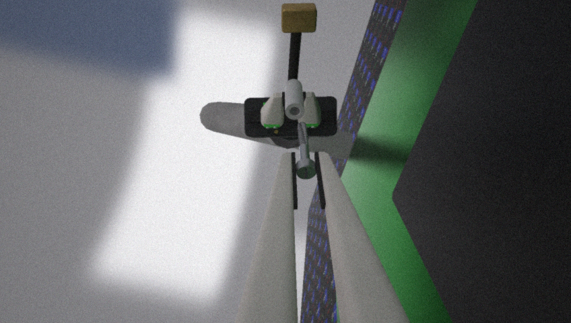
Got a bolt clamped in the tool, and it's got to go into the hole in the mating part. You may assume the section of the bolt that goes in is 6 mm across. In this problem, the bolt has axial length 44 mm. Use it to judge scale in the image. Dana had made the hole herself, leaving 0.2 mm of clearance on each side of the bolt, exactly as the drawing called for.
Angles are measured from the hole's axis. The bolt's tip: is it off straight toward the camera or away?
Away, by 2.2°.
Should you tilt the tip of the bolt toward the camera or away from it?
toward
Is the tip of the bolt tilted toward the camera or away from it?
away
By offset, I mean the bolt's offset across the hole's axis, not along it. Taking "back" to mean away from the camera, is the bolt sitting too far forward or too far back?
too far back
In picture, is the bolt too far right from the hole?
Yes
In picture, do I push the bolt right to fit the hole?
No
